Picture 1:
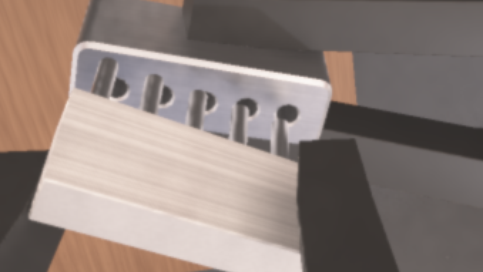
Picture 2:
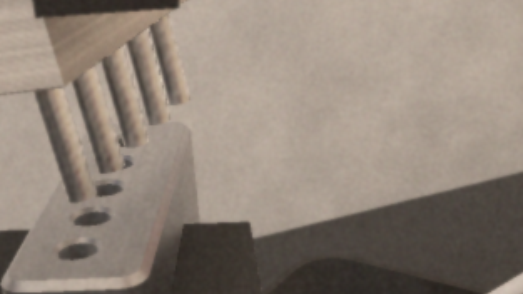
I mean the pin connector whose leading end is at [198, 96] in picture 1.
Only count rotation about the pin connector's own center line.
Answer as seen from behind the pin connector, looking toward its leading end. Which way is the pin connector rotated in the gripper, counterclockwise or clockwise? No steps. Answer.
Clockwise
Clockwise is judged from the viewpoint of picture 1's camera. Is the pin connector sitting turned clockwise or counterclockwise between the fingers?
Clockwise
